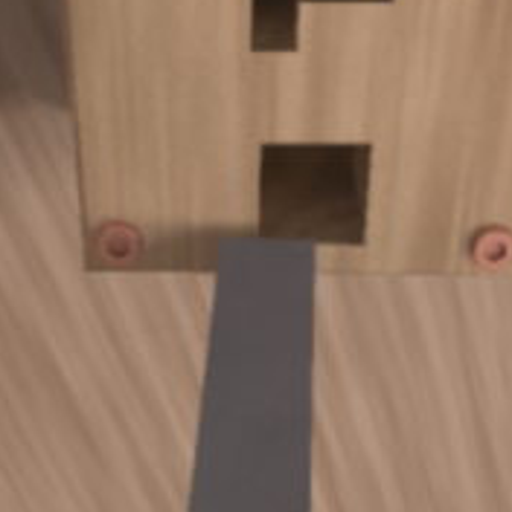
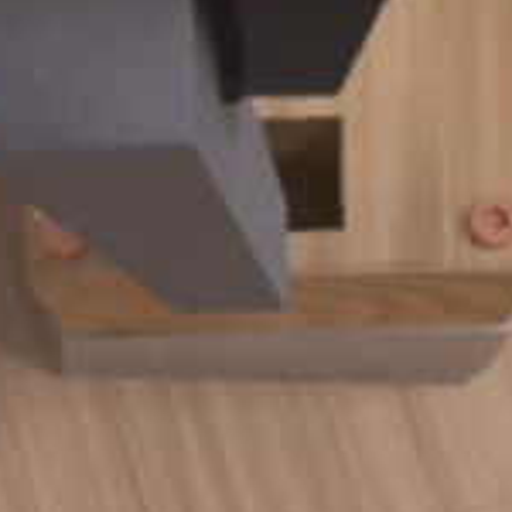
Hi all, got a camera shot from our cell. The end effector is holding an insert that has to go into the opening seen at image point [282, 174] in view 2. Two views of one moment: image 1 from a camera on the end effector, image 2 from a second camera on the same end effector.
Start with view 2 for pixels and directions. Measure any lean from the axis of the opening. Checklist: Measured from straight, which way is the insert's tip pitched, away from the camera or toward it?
The tip is pitched 7° away from the camera.
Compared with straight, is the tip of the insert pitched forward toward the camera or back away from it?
The tip is pitched back away from the camera.
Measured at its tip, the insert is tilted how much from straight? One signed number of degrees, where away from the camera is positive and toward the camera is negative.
+7°
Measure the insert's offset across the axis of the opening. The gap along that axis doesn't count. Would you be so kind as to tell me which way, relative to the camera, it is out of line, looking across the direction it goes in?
Toward the camera
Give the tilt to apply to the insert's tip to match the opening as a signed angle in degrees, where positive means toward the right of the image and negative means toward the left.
-3°
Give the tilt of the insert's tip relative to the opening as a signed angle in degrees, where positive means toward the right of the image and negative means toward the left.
+3°
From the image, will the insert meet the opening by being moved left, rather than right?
No
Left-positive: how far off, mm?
7.5 mm
